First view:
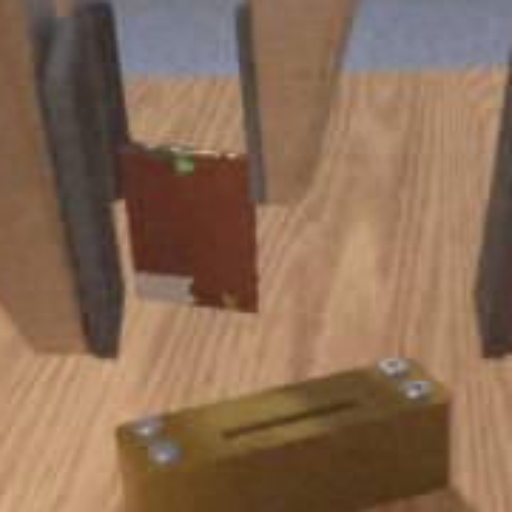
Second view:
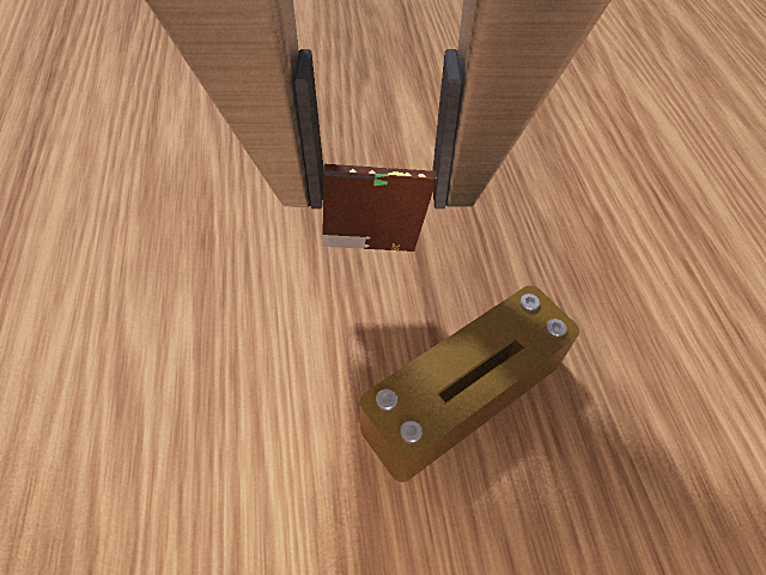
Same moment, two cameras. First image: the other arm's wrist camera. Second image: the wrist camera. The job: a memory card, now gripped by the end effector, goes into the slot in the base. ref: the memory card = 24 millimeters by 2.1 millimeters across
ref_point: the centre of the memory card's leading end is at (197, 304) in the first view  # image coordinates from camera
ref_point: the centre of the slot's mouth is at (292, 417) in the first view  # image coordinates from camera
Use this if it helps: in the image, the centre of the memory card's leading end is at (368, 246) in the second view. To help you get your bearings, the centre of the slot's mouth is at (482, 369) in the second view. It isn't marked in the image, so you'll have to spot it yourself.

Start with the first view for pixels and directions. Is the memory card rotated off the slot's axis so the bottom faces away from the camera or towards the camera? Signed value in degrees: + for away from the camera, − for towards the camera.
10
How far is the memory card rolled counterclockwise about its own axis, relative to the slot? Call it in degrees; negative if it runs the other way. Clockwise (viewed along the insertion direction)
-36
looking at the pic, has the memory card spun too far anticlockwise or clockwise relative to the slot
clockwise
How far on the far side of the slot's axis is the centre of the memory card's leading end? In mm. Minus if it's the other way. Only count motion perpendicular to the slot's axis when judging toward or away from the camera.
40.2
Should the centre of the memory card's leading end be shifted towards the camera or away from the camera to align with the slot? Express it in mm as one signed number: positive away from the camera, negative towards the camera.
-40.2
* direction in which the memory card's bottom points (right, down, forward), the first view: [0.01, 0.72, 0.69]
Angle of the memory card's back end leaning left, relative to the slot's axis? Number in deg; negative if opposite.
-2
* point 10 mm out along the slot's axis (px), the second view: (490, 349)
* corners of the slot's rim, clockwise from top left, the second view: (438, 393), (516, 338), (524, 346), (445, 402)
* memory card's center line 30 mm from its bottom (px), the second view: (379, 176)
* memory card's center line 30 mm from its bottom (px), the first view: (185, 159)
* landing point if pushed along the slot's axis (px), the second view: (368, 254)
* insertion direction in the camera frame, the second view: [-0.02, 0.57, 0.82]
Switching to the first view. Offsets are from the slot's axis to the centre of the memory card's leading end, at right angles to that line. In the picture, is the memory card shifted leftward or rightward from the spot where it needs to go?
It's shifted leftward.
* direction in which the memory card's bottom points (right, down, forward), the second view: [-0.10, 0.44, 0.89]
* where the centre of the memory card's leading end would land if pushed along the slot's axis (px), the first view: (199, 322)
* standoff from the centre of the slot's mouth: 3.8 mm
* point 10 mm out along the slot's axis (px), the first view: (288, 364)
